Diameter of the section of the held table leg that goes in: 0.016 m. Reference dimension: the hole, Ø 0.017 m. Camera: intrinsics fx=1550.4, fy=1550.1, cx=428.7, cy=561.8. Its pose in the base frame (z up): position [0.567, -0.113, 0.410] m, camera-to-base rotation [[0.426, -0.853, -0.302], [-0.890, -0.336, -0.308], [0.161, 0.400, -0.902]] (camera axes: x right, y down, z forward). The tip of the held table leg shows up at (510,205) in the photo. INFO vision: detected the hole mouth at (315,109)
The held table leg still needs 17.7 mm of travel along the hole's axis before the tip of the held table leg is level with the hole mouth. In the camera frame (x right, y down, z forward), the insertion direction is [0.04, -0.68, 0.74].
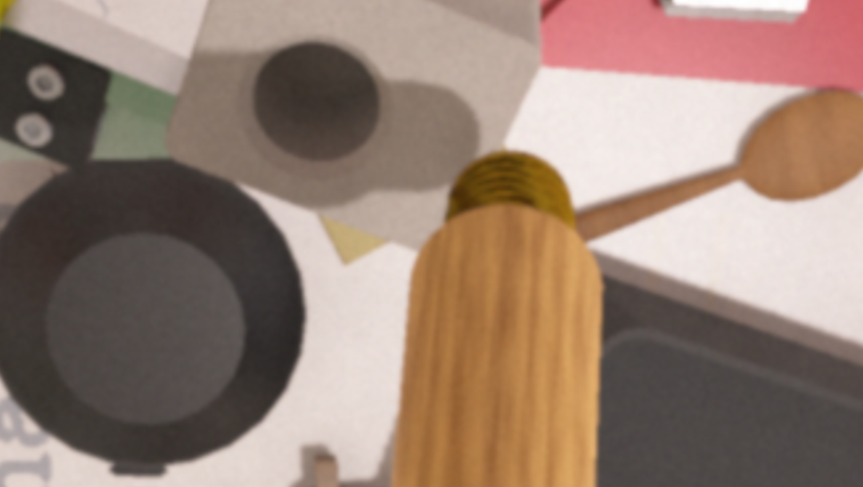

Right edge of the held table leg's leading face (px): (568,213)
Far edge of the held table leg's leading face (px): (502,257)
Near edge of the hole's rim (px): (318,47)
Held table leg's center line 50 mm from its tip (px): (495,442)
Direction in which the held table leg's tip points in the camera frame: [0.07, -0.64, 0.76]
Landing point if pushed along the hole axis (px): (510,138)
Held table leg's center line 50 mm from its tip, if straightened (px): (509,458)

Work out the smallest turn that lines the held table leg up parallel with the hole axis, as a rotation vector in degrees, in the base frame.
[2, -1, 1]

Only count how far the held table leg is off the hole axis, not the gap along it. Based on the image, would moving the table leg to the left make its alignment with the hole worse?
No

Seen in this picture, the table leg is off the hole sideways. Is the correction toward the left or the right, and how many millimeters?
Toward the left, 26.0 mm

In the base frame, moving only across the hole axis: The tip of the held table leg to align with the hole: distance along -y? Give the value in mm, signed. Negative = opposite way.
-24.6

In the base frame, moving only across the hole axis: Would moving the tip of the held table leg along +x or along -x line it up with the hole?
-x

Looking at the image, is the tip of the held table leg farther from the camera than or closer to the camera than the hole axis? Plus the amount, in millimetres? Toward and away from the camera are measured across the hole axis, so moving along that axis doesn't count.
Farther, 0.9 mm

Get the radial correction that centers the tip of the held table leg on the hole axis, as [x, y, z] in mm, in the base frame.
[-7.6, 24.6, -4.0]

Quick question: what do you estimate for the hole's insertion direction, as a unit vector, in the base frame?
[0.37, -0.04, -0.93]

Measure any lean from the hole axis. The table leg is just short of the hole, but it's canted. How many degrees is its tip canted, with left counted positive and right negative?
-2°

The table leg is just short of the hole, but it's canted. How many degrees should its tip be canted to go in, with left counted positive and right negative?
+2°

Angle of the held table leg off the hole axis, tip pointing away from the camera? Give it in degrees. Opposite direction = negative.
2

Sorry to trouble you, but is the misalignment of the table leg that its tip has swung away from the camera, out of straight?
Yes
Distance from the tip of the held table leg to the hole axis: 26.0 mm
